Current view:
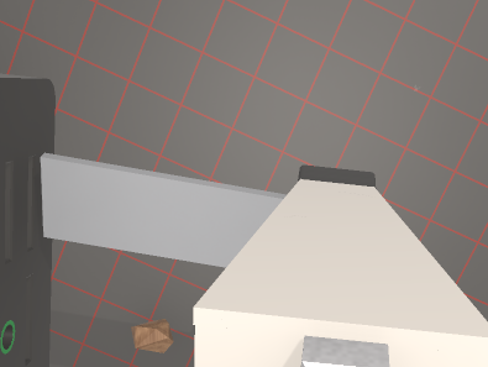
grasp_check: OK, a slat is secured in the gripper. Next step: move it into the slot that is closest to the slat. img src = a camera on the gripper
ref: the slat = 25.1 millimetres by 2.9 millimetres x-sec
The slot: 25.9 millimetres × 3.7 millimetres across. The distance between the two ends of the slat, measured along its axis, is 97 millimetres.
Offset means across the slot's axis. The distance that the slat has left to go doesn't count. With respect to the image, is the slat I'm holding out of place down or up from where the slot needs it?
up
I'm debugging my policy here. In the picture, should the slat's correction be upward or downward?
Downward
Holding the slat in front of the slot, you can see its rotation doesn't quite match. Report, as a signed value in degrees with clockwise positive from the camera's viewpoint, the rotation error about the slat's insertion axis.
-18 degrees
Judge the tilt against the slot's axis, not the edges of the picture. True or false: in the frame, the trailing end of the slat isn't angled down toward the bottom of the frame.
False
